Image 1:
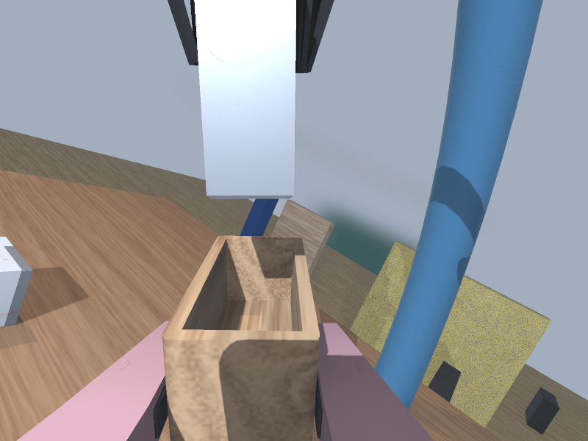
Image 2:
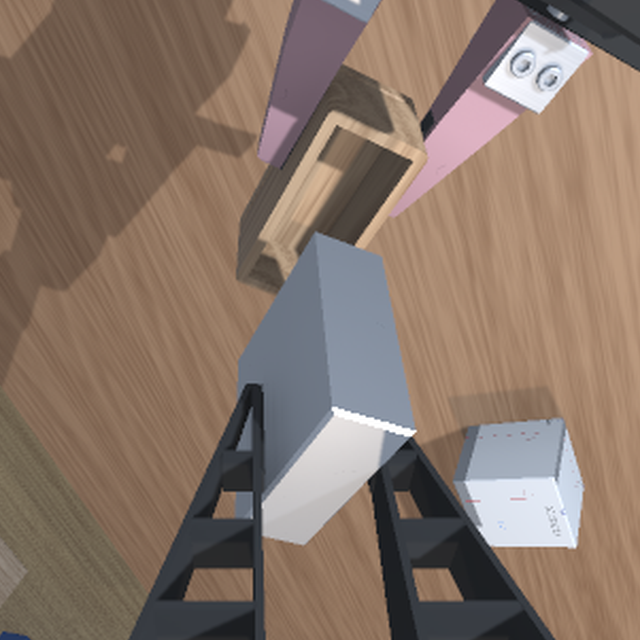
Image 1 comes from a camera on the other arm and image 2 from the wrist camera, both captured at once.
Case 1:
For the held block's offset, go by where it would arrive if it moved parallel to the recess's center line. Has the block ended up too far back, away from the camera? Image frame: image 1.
Yes

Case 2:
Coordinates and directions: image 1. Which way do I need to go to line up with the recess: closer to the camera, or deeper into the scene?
Closer to the camera.

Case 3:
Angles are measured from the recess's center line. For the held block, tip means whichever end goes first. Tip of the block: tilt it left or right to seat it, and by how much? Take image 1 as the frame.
Left by 2°

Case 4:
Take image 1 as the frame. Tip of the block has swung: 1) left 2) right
2
